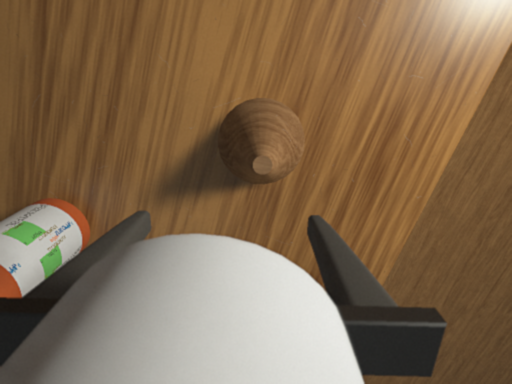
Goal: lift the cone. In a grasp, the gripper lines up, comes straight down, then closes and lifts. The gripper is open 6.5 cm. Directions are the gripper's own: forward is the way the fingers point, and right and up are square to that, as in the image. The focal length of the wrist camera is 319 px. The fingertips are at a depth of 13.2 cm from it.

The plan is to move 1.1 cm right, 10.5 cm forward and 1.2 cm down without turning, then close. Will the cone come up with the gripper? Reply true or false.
false

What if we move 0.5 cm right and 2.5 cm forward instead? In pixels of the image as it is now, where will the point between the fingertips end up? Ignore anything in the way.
[244, 201]

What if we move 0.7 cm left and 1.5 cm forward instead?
[216, 208]

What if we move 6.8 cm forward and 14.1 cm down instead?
[236, 350]

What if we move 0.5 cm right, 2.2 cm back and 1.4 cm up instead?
[239, 214]
